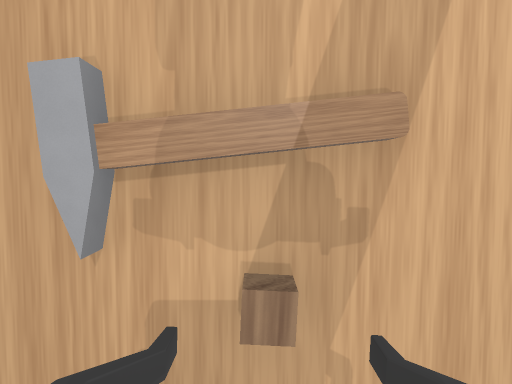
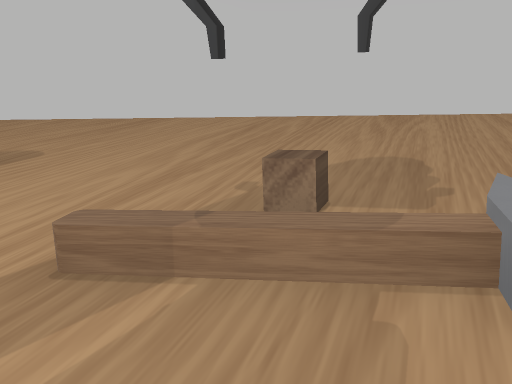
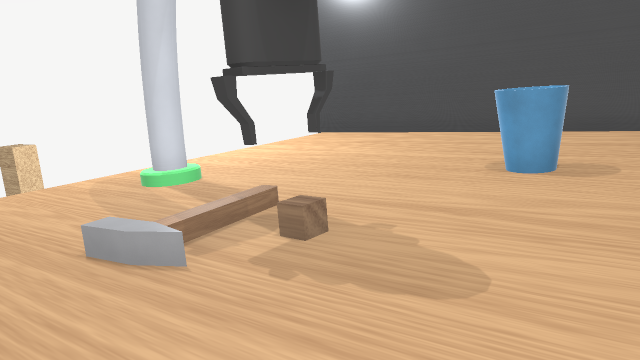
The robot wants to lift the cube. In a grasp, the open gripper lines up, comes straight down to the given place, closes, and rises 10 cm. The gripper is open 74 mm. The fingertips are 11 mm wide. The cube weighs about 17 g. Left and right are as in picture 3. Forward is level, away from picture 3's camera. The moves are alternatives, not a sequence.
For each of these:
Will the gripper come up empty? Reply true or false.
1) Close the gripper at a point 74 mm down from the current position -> false
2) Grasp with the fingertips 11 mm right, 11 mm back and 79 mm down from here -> false
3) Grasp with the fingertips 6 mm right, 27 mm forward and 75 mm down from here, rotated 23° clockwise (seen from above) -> true
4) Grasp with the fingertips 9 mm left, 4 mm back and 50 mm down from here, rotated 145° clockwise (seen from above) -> true
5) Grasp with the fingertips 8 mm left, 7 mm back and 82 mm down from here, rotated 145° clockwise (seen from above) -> true
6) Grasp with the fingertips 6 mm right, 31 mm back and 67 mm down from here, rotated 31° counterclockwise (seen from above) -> true
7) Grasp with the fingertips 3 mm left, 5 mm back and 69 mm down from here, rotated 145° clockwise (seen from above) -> true
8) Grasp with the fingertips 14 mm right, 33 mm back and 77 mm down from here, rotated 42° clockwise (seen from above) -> true
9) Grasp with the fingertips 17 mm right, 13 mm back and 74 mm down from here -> false
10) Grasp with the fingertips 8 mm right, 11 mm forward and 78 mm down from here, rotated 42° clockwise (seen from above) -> true
